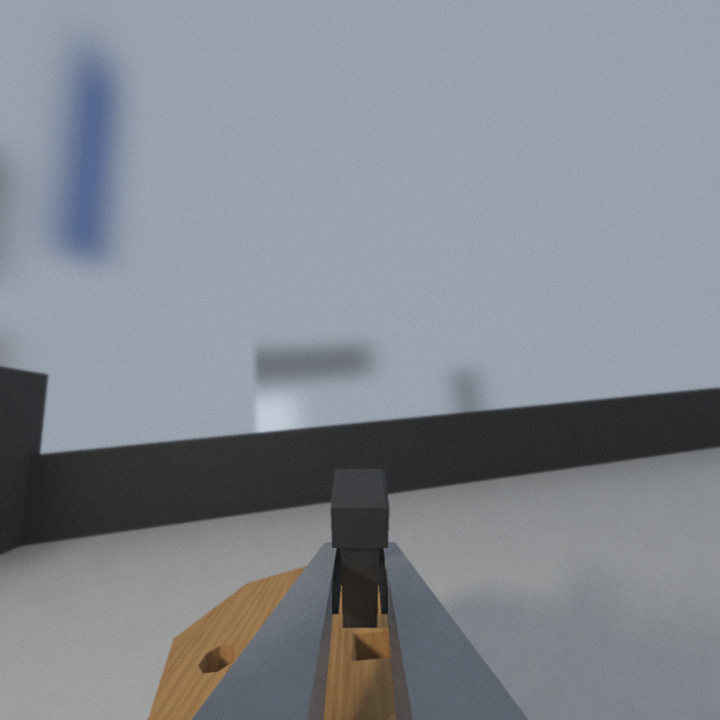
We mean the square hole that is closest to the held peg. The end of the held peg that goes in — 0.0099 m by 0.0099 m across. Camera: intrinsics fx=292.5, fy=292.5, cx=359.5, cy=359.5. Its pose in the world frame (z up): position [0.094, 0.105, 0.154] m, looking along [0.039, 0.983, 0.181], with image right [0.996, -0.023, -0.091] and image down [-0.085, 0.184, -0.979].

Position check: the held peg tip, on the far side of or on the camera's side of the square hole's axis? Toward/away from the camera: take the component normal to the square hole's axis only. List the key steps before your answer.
Tip at [359, 608], square hole at [371, 643]
Gap along the axis ≈ 8.6 mm
Pushed straight in, it lands at [362, 641]
Its miss has a component of 3.1 px away from the camera
Scale that way ≈ 2.6 px/mm
Offset = 3.1 / 2.6 = 1.2 mm
Answer: far side
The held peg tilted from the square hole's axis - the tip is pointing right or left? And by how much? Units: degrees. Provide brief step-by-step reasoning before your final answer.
Tip at [359, 608]
30 mm back along its center line: [359, 530]
If it were straight, that would be at [351, 502]
The difference has a component of 6.4 px right
At about 3.39 px/mm, that's 6.4 / 3.39 = 1.9 mm
Its back end leans asin(1.9 / 30) = 4° that way, so its tip points left
Answer: left, 4°
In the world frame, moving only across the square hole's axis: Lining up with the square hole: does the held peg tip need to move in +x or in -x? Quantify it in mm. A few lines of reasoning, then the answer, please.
Move right ≈ 2.6 mm, along [1.00, 0.02, 0.00]
Move away from the camera ≈ -1.2 mm, along [-0.02, 1.00, 0.00]
x: 2.6 × 1.0 + -1.2 × -0.02 = 2.6 mm
Answer: +x, 2.6 mm
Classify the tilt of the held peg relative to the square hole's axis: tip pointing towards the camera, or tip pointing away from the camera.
away
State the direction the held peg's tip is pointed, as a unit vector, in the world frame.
[-0.07, 0.46, -0.88]
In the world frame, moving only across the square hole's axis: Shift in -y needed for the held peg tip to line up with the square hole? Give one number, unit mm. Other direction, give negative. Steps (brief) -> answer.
Move right ≈ 2.6 mm, along [1.00, 0.02, 0.00]
Move away from the camera ≈ -1.2 mm, along [-0.02, 1.00, 0.00]
y: 2.6 × 0.02 + -1.2 × 1.0 = -1.1 mm
Answer: +1.1
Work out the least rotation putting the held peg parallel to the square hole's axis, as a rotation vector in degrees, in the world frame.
[-27, -4, 0]
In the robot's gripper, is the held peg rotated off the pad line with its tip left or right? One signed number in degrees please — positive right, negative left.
0
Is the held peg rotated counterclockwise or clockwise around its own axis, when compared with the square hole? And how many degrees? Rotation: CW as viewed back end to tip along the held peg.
clockwise, 1°
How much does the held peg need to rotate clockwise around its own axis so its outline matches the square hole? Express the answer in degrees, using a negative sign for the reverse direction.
-1
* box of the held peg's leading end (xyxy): [342, 591, 377, 627]
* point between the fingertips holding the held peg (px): [359, 550]
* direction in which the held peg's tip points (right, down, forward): [0.00, 0.96, 0.29]
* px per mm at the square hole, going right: 3.4
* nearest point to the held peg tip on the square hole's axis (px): [368, 610]
